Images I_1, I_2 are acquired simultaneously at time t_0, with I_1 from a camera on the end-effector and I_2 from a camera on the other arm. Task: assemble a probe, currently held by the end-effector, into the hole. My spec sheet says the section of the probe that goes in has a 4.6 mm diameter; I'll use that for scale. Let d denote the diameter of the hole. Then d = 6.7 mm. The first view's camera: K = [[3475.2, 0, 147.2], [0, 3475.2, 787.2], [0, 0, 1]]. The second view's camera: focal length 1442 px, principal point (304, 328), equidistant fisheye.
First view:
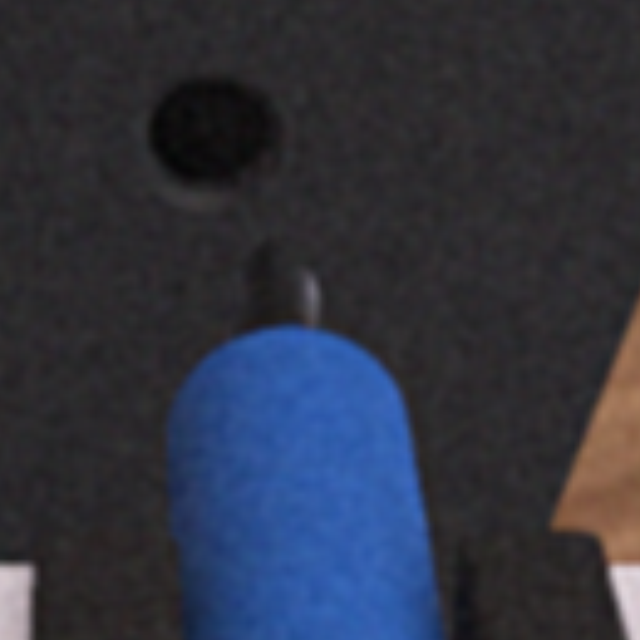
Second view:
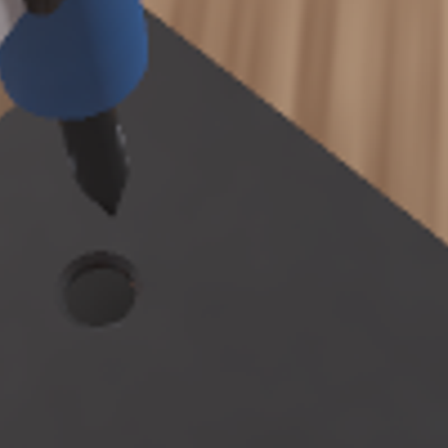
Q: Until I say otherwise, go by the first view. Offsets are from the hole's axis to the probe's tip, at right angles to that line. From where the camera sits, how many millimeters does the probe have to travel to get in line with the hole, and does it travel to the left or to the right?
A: 2 mm, to the left
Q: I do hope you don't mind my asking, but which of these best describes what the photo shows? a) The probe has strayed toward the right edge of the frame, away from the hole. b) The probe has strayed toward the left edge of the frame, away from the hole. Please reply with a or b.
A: a
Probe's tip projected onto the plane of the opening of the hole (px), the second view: (121, 272)
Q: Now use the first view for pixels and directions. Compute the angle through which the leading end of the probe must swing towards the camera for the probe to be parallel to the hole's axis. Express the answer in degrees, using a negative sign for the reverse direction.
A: +3
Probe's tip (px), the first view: (266, 246)
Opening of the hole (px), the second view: (99, 290)
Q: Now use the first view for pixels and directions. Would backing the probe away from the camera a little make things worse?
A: Yes
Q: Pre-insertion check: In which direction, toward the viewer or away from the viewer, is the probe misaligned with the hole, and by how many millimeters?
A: Away from the viewer, 1 mm
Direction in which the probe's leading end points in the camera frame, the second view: [0.01, 0.43, 0.90]
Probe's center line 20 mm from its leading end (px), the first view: (284, 412)
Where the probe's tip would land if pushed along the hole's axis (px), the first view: (255, 156)
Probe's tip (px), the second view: (112, 213)
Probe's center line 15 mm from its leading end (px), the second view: (87, 116)
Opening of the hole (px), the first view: (208, 141)
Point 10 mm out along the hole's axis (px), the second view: (89, 239)
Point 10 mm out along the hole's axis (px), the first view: (216, 221)
